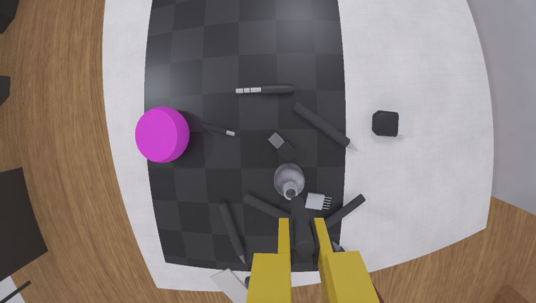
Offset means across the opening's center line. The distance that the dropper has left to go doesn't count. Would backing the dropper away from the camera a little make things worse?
Yes

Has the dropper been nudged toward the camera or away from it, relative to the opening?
Away from it

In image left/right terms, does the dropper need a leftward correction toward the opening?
Yes

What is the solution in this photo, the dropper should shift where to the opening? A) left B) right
A
